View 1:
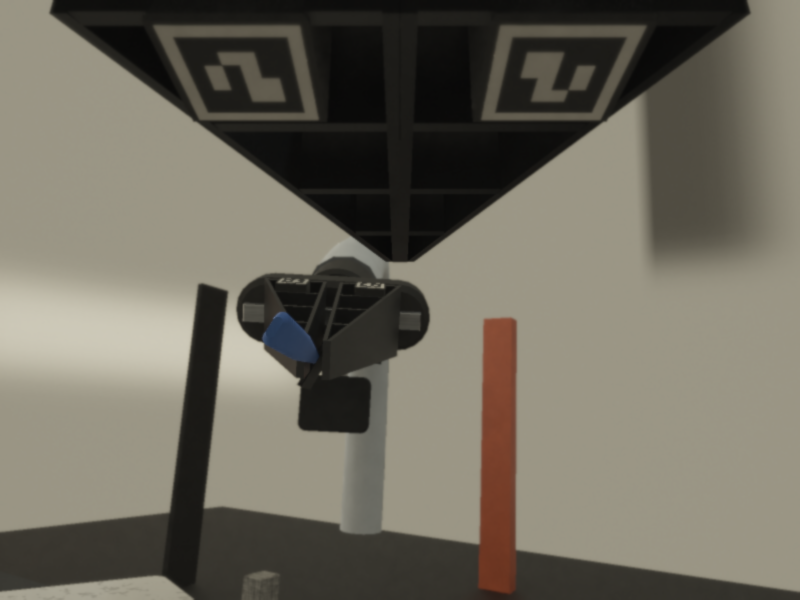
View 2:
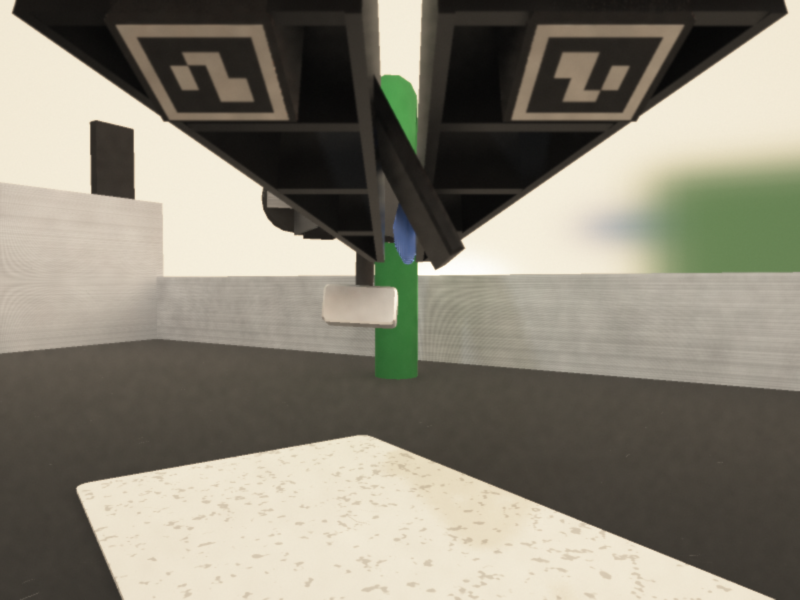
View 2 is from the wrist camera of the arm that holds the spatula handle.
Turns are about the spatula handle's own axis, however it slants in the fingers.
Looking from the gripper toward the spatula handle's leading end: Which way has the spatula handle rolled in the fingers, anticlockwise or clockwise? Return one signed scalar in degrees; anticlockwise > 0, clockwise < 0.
27.6
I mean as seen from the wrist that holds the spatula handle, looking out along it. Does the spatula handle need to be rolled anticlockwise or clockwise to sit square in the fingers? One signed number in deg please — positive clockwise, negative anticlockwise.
27.6
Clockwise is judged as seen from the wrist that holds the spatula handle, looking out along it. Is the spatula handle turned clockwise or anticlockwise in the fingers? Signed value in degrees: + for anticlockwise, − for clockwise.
27.6
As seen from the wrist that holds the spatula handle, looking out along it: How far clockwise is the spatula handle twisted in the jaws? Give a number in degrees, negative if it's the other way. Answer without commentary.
-27.6
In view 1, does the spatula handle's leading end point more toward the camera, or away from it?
Toward
